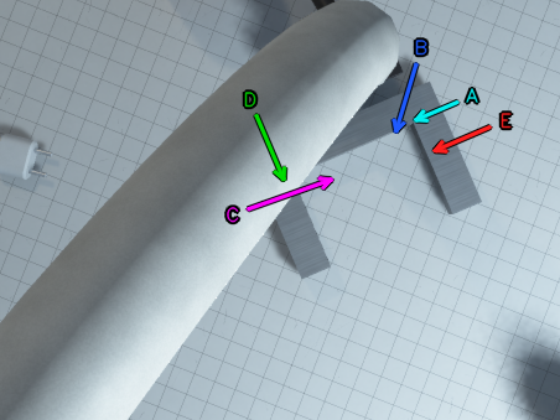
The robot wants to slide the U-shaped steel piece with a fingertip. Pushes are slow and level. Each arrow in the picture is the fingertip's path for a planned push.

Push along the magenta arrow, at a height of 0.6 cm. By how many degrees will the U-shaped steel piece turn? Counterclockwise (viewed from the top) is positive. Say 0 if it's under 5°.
0
